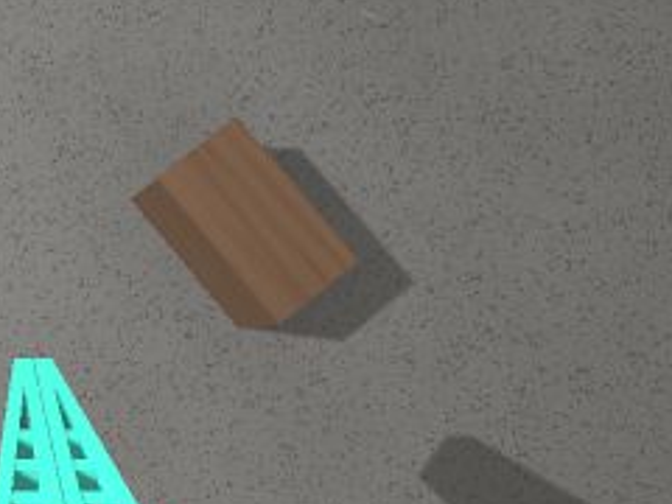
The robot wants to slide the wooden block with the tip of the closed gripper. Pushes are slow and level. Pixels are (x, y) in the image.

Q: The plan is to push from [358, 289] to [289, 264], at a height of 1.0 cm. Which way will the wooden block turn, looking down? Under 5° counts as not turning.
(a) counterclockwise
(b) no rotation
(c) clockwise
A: b
